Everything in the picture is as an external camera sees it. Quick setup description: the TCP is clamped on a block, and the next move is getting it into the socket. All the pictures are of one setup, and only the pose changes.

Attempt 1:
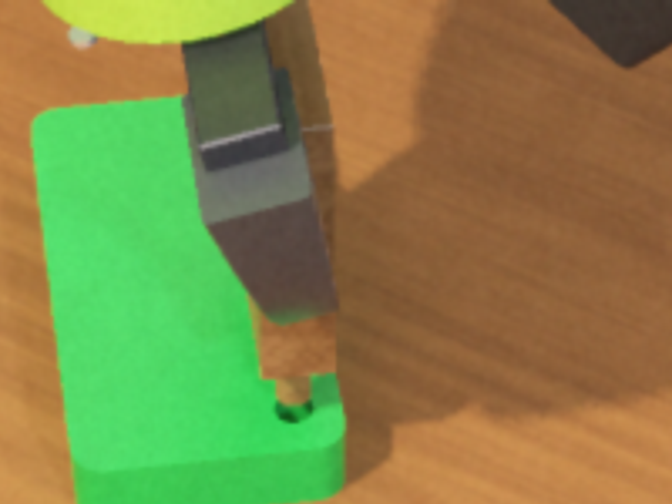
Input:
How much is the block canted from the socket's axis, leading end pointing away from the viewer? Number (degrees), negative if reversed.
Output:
0
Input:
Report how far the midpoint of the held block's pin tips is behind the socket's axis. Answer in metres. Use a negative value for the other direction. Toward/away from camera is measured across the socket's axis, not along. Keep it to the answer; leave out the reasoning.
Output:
0.000
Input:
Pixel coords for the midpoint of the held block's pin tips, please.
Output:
(278, 313)
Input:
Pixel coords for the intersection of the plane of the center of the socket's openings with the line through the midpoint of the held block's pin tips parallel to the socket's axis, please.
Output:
(279, 328)
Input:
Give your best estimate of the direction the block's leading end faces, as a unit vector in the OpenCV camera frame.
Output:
[0.00, 0.58, 0.82]

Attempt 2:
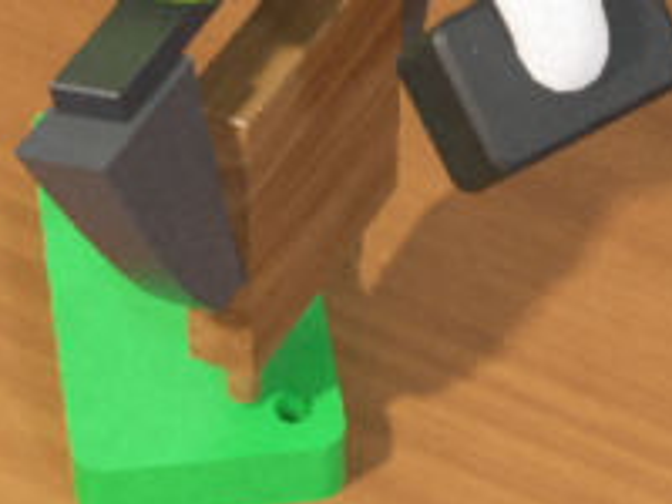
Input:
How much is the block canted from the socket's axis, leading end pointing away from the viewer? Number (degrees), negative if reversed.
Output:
-2
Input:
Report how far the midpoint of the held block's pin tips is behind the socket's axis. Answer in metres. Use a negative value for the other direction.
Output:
0.000
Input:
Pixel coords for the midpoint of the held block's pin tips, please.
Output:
(296, 323)
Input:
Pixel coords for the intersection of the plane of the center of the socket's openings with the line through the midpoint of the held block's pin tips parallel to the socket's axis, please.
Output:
(296, 327)
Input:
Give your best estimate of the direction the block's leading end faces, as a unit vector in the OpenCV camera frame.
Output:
[-0.01, 0.61, 0.79]

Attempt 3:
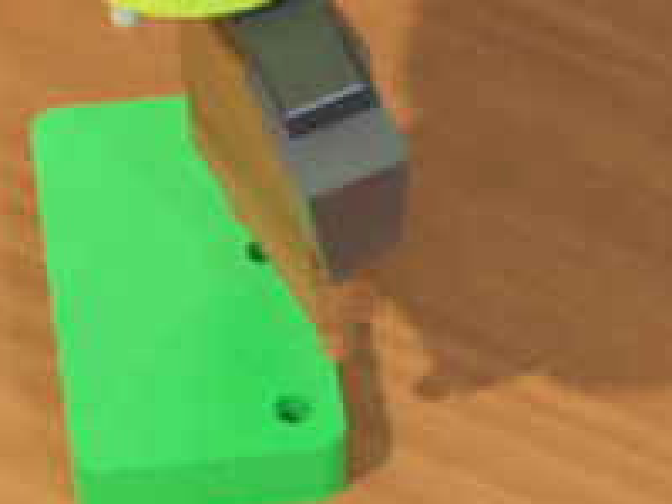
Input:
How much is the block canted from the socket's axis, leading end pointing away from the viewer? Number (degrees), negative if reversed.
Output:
-3
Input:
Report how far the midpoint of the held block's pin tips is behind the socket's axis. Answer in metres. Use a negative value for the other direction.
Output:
0.001
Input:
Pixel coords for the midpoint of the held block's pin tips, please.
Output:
(291, 281)
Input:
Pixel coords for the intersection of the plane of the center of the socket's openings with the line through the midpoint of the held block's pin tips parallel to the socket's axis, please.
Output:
(292, 323)
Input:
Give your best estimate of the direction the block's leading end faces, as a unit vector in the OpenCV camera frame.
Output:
[0.05, 0.61, 0.79]
